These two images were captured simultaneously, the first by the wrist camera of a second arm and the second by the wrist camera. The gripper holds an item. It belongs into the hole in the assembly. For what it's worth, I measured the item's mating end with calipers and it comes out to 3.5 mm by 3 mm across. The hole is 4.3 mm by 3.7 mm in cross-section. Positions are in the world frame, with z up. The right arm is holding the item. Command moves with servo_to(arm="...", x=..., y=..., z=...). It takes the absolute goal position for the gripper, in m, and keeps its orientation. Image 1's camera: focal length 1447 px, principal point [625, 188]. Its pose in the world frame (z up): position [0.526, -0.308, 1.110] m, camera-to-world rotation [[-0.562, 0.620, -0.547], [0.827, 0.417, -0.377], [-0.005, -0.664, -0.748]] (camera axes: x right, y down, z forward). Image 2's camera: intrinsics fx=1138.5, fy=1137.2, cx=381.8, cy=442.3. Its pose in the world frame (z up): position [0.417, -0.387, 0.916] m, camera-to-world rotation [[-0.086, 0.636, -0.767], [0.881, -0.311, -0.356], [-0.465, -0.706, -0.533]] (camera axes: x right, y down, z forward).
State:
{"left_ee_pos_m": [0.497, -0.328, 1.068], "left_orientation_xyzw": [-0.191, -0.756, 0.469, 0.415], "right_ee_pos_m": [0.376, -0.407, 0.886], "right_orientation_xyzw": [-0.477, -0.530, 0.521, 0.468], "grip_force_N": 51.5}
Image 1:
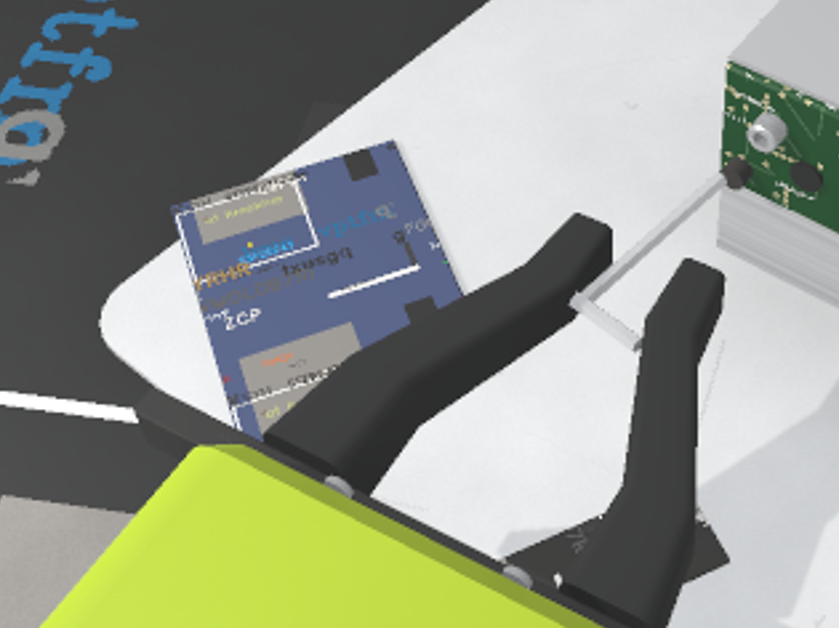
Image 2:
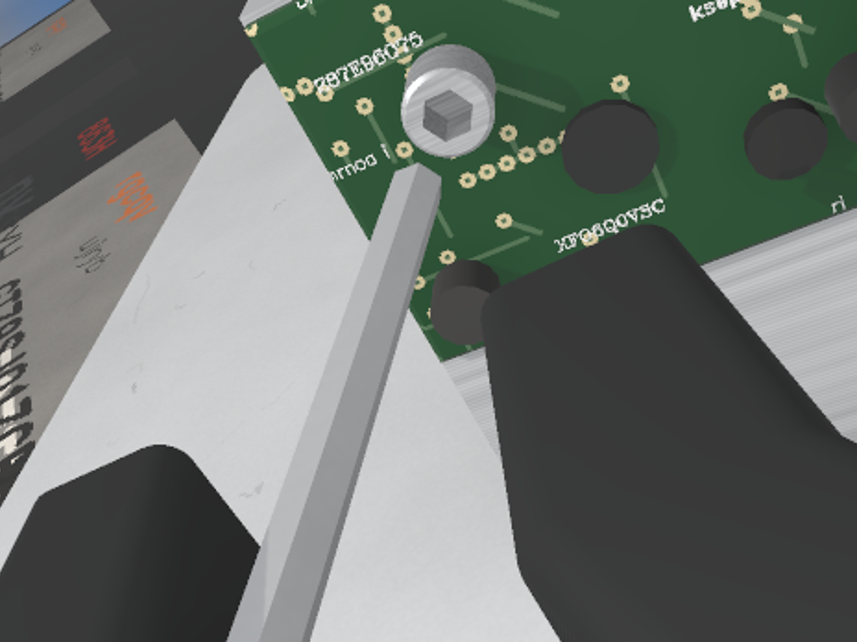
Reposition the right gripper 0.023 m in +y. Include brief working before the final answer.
Now at [0.376, -0.407, 0.886]
Move by [0.000, 0.023, 0.000]
x: 0.376 + 0.000 = 0.376
y: -0.407 + 0.023 = -0.384
z: 0.886 + 0.000 = 0.886
Final answer: servo_to(arm="right", x=0.376, y=-0.384, z=0.886)
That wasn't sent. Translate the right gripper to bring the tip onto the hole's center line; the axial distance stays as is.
servo_to(arm="right", x=0.376, y=-0.407, z=0.883)
